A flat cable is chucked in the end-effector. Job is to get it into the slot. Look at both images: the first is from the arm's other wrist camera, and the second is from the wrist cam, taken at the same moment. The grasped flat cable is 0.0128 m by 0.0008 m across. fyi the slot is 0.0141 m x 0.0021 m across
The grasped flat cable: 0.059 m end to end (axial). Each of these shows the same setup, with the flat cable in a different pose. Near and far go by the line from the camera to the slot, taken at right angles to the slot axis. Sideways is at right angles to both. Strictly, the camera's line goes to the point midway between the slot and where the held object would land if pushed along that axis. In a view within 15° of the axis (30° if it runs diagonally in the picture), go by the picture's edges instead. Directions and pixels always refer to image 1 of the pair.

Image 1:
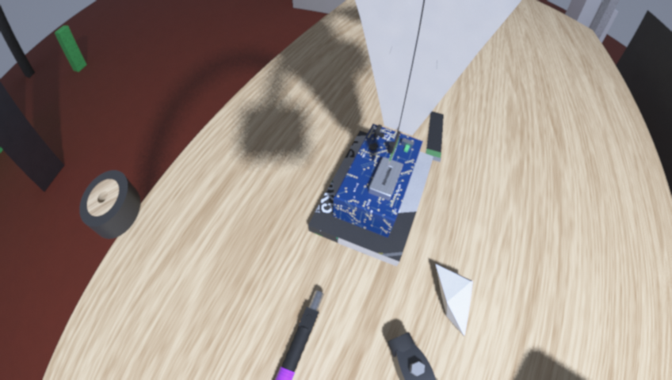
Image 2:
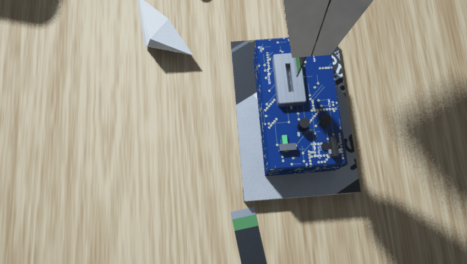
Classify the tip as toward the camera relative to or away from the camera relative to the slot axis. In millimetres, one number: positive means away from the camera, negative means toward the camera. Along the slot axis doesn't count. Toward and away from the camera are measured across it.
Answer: 0.0
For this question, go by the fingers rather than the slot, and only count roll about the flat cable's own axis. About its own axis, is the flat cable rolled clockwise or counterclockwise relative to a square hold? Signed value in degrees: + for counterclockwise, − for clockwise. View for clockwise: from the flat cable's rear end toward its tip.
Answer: 0
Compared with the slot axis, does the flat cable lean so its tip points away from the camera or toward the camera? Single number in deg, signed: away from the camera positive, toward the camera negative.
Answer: 0
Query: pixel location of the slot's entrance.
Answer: (386, 175)
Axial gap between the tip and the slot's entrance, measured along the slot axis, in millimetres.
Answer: 16.8 mm

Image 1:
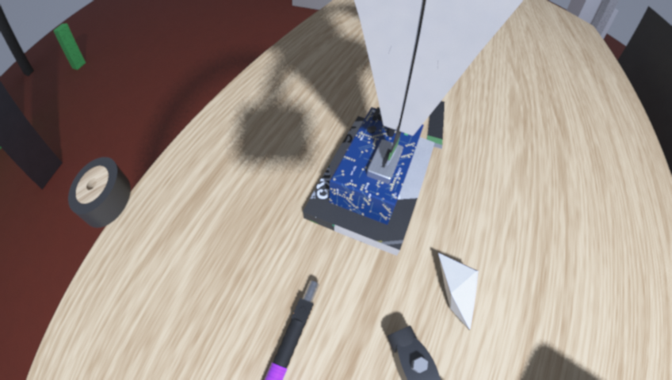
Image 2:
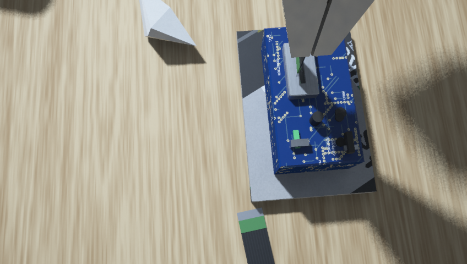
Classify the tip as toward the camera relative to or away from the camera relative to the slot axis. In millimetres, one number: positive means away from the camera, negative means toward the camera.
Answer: -1.4
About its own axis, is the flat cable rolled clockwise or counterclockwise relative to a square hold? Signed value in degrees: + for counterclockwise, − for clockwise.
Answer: -4
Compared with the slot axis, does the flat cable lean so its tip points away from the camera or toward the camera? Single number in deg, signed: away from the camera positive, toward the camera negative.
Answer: 0
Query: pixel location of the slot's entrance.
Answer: (386, 157)
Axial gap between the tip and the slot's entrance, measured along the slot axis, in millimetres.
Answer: 3.4 mm

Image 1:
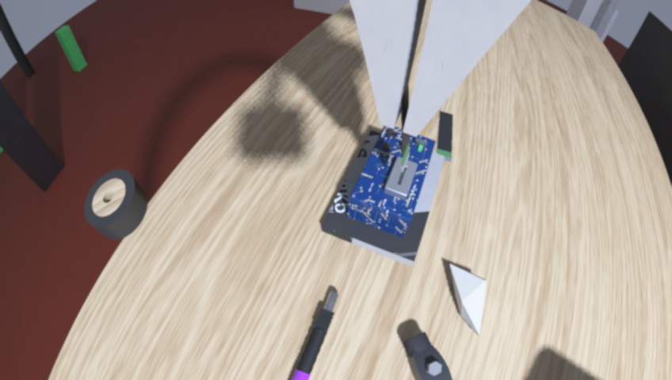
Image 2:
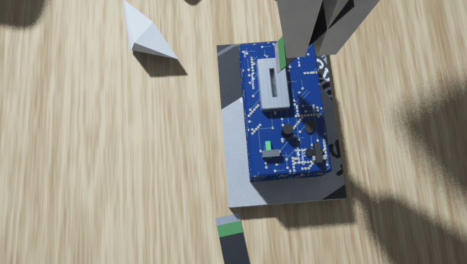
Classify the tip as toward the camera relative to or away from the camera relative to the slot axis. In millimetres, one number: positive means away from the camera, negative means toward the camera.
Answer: -4.7
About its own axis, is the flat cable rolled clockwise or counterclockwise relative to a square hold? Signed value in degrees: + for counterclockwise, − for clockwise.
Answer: -1
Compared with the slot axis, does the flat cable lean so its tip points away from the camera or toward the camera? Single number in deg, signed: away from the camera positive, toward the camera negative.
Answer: -5
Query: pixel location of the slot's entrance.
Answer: (402, 174)
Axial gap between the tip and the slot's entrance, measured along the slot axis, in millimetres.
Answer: 15.9 mm

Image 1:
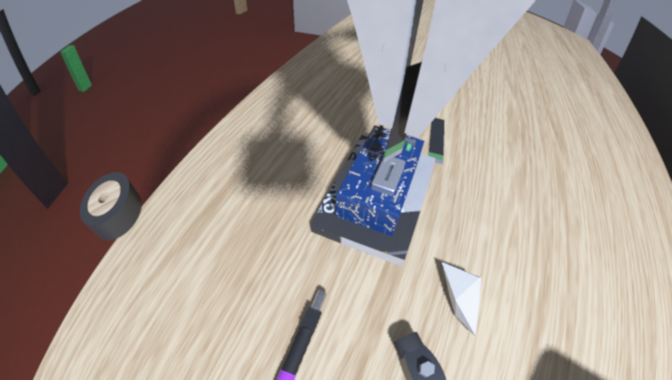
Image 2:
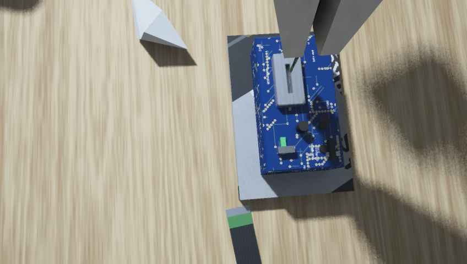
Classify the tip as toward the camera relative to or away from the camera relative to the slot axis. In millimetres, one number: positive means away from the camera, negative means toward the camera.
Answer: -2.4
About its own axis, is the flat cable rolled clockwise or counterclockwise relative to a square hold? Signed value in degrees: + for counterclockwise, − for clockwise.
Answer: -32
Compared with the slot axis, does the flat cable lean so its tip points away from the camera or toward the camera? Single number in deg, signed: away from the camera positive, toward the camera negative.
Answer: 4
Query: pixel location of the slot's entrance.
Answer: (389, 171)
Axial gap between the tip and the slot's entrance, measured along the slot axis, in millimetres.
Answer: 14.3 mm
